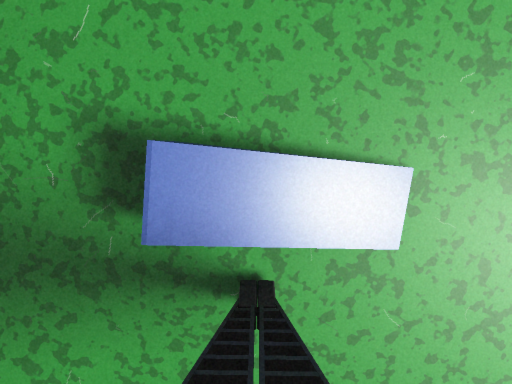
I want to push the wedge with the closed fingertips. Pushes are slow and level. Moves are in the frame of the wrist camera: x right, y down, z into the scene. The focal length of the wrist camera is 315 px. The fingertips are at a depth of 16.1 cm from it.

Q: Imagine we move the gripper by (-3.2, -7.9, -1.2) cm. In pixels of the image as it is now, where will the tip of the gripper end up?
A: (190, 131)

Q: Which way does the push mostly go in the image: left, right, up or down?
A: up

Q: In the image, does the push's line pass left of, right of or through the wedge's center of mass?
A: Left of it

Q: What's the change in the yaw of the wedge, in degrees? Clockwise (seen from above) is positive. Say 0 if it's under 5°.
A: 37
